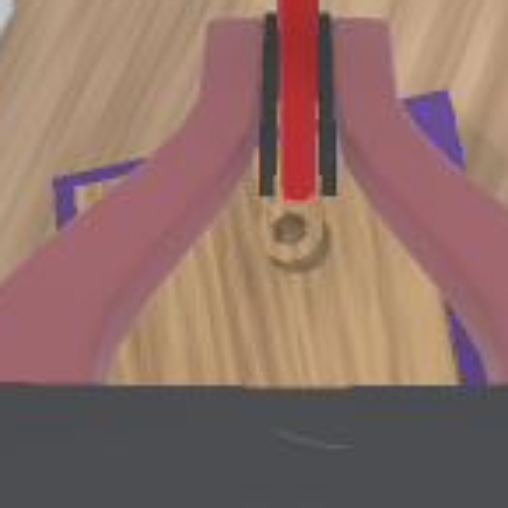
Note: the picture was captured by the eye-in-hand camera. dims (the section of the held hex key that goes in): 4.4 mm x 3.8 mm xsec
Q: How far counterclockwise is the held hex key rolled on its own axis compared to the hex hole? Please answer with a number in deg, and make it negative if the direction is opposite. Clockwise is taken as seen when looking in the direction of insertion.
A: 8
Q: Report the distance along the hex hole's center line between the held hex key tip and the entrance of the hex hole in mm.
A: 12 mm
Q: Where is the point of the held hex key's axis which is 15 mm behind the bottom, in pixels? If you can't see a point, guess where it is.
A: (297, 104)
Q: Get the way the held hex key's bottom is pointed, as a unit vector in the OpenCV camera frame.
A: [0.00, 0.70, 0.71]
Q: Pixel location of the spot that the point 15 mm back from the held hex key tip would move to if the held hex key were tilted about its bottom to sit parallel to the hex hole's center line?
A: (268, 141)
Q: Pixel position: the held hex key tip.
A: (297, 189)
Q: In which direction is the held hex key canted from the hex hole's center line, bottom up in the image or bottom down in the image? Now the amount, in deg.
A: 18 degrees down
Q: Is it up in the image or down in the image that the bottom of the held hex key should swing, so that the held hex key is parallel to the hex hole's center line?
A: Up
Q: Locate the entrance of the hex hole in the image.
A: (290, 229)
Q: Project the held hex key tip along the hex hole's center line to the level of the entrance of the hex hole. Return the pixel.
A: (317, 222)
